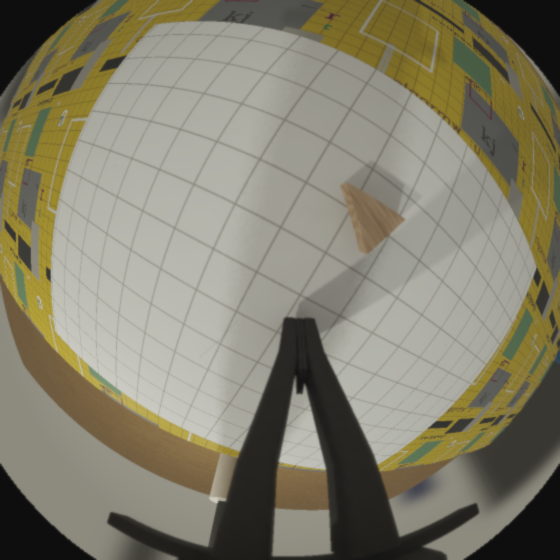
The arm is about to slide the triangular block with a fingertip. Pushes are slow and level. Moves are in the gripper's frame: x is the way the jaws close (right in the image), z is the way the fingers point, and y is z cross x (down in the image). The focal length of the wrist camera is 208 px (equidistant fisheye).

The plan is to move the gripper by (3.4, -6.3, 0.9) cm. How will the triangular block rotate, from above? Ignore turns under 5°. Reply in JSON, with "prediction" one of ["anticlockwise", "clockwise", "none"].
{"prediction": "anticlockwise"}

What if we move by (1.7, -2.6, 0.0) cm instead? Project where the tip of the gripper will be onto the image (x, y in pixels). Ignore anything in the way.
(330, 295)

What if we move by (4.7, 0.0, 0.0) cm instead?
(368, 330)

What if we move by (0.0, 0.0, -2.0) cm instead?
(299, 352)

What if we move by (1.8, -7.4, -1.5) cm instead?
(350, 214)
